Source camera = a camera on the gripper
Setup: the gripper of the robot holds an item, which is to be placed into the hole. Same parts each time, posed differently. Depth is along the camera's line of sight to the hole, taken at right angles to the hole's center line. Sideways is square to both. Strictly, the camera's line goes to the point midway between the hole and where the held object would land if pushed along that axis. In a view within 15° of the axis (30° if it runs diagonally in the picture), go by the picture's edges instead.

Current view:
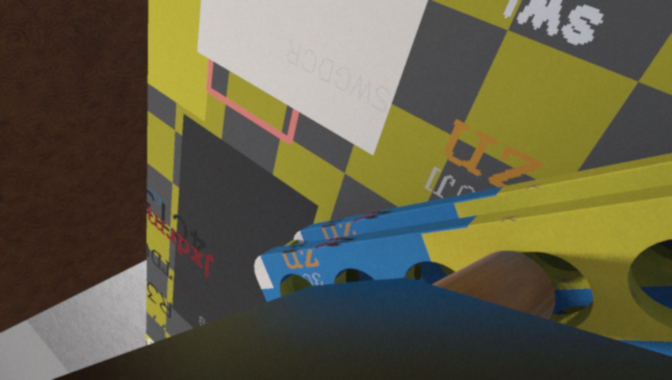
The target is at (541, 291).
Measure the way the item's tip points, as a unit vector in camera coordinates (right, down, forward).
[0.69, -0.13, 0.71]

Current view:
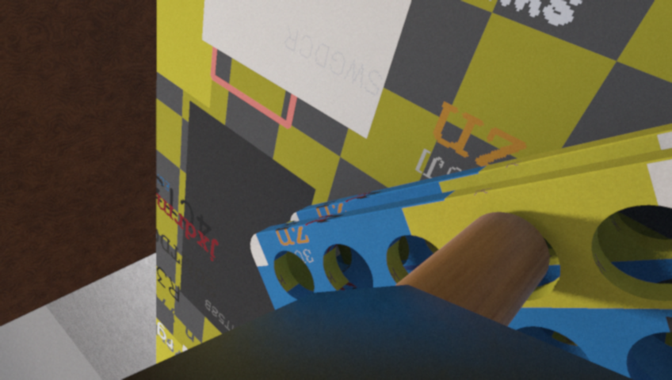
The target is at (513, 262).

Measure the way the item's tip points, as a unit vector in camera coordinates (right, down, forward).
[0.66, -0.30, 0.69]

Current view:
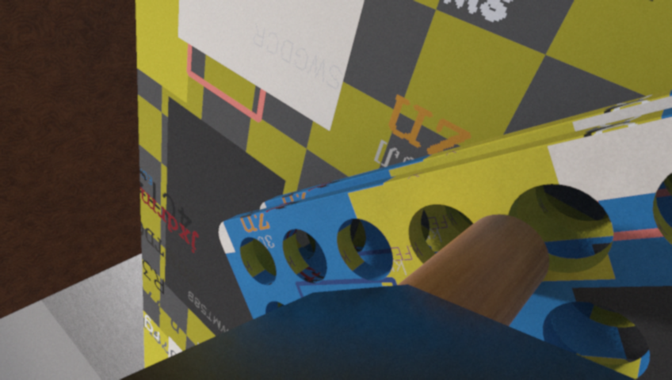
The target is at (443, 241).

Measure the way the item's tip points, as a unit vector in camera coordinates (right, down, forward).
[0.66, -0.29, 0.70]

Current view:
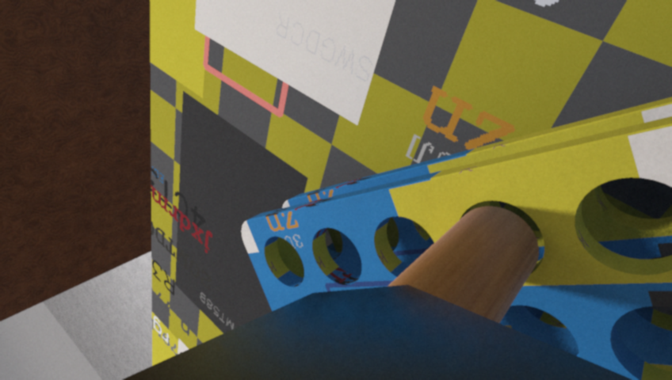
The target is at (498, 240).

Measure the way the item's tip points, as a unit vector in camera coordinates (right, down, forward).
[0.62, -0.33, 0.72]

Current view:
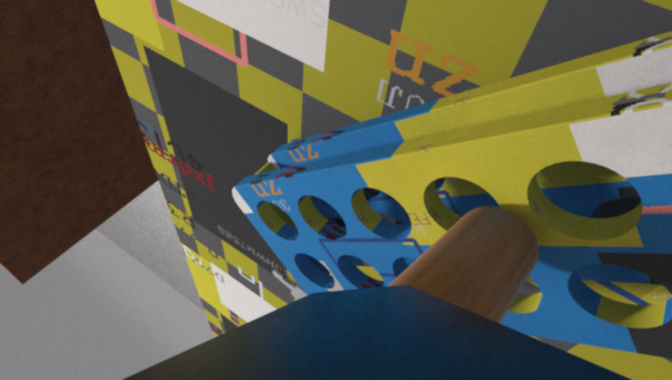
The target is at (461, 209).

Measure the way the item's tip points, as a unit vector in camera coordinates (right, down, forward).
[0.62, -0.33, 0.72]

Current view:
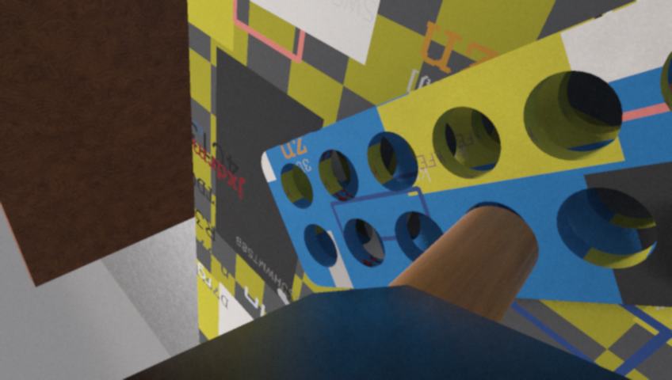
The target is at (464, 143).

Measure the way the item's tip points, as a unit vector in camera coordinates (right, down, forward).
[0.62, -0.33, 0.72]

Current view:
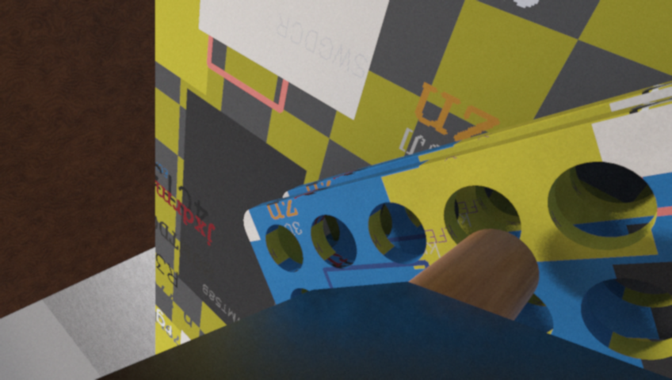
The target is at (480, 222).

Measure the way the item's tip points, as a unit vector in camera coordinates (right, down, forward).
[0.63, -0.23, 0.74]

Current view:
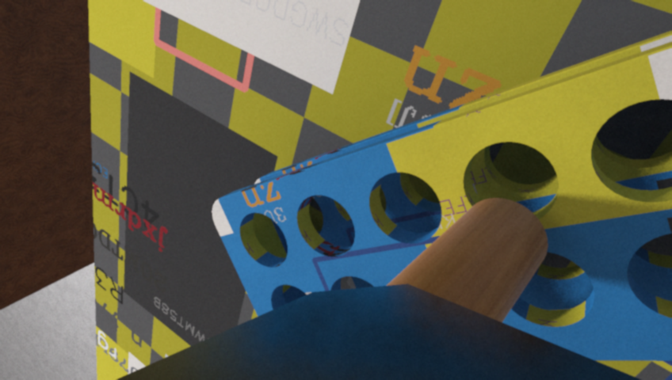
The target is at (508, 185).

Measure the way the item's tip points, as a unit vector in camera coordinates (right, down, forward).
[0.64, -0.37, 0.68]
